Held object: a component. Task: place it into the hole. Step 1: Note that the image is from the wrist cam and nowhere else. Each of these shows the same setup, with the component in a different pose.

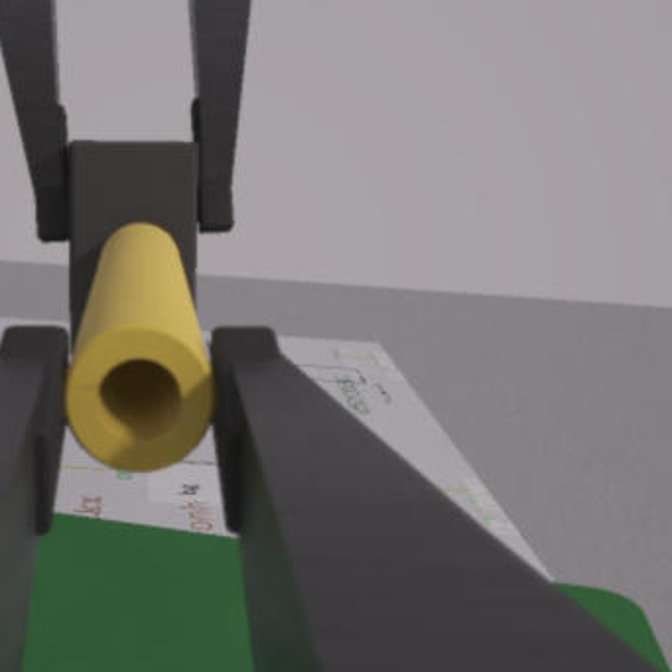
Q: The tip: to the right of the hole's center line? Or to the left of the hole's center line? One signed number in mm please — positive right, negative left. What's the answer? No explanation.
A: -0.1
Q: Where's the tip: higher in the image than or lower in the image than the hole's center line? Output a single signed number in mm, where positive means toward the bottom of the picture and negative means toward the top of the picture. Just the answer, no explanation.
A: -0.1
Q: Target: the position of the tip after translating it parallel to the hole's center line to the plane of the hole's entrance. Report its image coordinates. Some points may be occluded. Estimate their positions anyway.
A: (140, 261)
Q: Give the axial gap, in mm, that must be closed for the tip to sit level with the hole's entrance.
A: Unclear when looking along the axis: probably 0 to 14 mm. A side view would help.

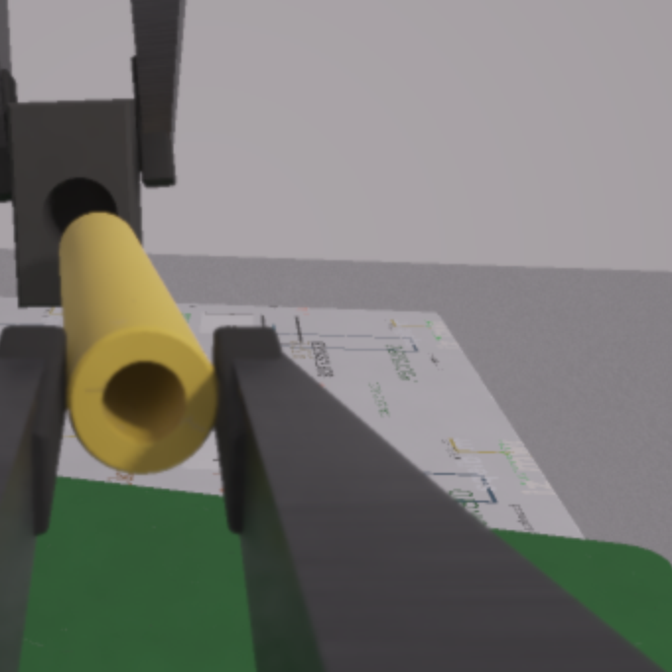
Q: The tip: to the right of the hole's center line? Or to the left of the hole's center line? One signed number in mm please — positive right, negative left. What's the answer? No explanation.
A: 6.4
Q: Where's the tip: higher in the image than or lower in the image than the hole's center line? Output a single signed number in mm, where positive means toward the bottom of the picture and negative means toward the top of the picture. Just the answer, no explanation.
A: 7.1
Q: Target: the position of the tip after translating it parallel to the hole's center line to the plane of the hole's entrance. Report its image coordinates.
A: (106, 244)
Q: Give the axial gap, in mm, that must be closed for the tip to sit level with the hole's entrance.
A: Unclear when looking along the axis: probably 0 to 27 mm. A side view would help.

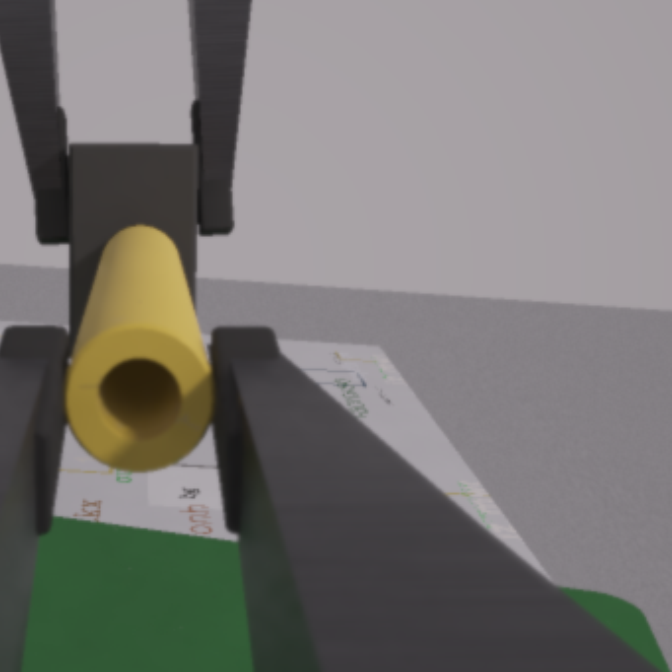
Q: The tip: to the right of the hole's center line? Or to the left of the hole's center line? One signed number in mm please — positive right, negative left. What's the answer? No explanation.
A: 0.0
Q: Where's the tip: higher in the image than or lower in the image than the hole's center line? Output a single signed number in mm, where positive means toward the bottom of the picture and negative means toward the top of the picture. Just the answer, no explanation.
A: 0.0
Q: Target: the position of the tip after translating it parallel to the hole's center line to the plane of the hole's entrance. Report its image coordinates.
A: (140, 263)
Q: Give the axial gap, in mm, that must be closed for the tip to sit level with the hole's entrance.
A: Unclear when looking along the axis: probably 0 to 13 mm. A side view would help.

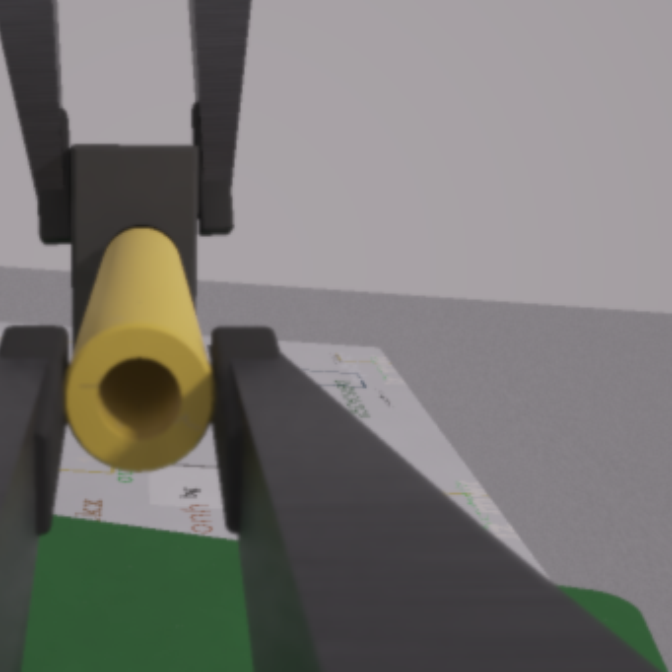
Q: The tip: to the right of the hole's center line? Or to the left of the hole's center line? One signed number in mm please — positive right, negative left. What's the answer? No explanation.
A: 0.0
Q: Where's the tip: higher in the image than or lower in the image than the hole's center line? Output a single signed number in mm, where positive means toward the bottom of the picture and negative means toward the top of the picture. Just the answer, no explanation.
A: 0.1
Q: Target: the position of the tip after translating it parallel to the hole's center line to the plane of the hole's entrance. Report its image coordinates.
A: (141, 263)
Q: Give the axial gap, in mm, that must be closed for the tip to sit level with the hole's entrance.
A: Unclear when looking along the axis: probably 0 to 18 mm. A side view would help.

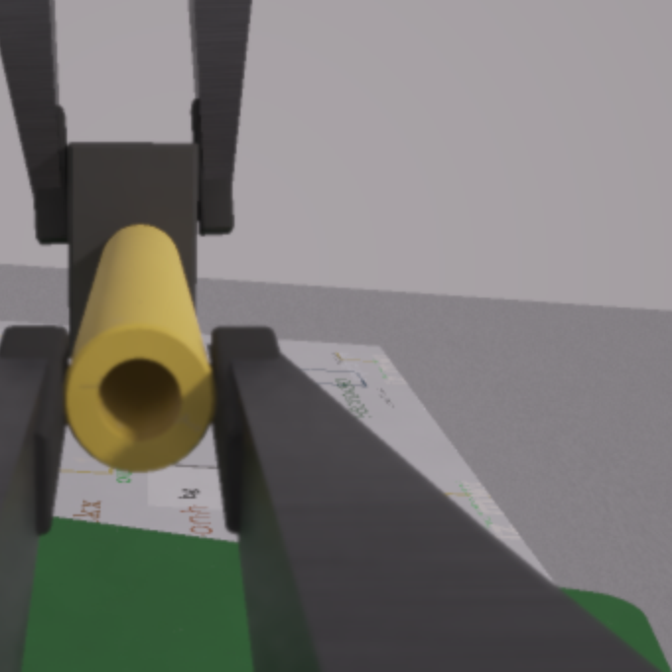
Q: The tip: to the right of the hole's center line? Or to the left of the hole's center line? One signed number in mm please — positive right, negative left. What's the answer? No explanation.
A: 0.0
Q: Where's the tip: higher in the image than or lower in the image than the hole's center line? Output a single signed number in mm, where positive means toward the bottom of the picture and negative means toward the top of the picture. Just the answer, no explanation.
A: 0.0
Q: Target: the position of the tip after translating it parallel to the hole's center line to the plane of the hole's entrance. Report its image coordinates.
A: (140, 263)
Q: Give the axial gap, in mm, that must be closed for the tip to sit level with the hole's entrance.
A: Unclear when looking along the axis: probably 0 to 11 mm. A side view would help.

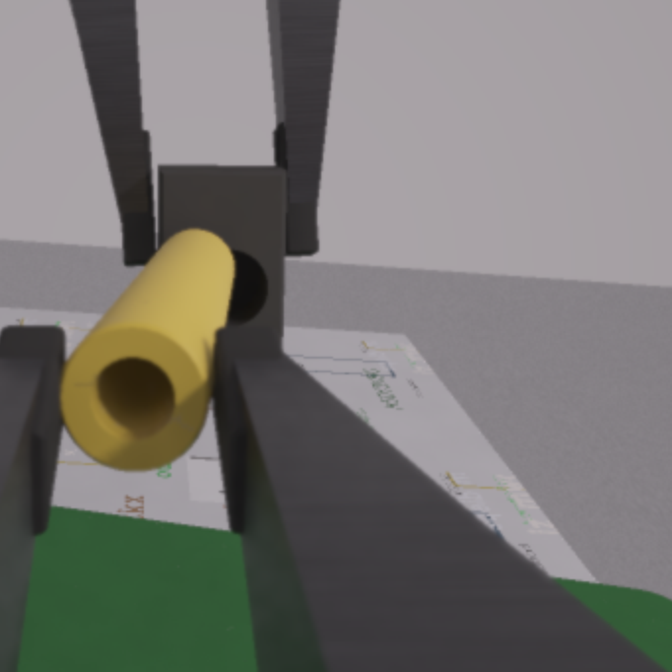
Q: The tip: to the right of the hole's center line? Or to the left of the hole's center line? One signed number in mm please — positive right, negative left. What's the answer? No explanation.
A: -8.2
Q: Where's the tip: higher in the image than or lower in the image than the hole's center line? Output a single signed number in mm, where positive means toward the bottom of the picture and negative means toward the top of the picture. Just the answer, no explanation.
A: -5.2
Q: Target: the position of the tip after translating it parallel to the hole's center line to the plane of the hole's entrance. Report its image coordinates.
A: (194, 266)
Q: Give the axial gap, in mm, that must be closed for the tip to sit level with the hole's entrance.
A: Unclear when looking along the axis: probably 0 to 14 mm. A side view would help.

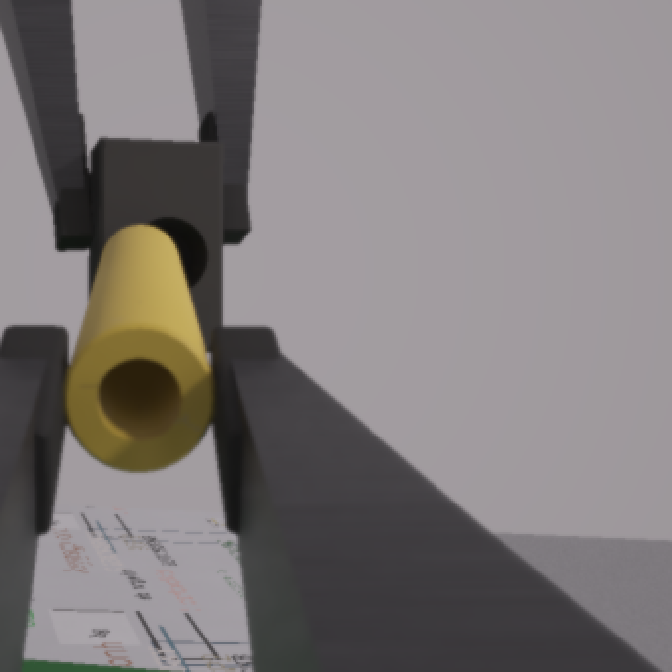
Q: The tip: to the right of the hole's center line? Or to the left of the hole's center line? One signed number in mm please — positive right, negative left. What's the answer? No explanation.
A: -7.4
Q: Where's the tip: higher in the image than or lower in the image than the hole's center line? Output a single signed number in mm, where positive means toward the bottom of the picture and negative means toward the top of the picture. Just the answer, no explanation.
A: 2.3
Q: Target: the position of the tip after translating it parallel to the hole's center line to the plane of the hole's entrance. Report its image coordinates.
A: (138, 264)
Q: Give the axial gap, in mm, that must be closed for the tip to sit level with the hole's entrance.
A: Unclear when looking along the axis: probably 0 to 14 mm. A side view would help.

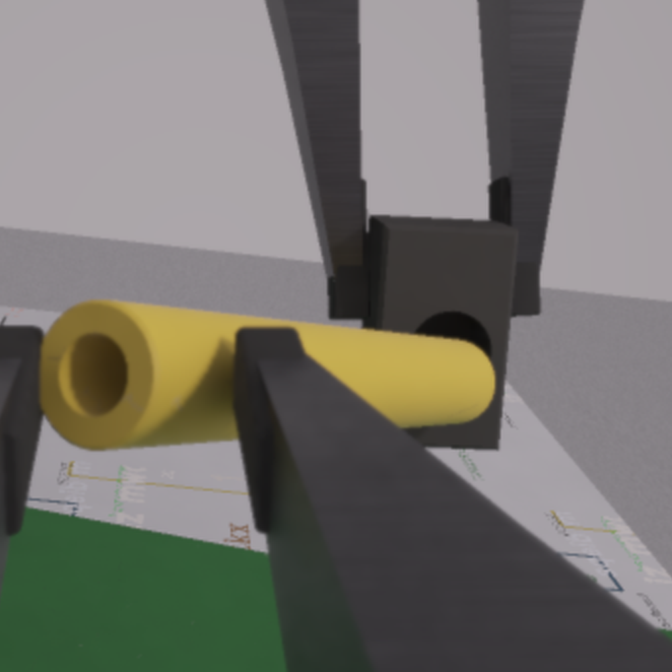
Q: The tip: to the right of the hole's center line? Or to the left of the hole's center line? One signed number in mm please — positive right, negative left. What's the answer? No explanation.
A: -0.3
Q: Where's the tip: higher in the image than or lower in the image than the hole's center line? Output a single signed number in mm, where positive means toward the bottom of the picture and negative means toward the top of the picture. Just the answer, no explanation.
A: 5.5
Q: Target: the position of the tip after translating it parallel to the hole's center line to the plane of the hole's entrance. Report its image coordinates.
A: (448, 375)
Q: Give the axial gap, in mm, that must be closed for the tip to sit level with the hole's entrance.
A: 5.4 mm
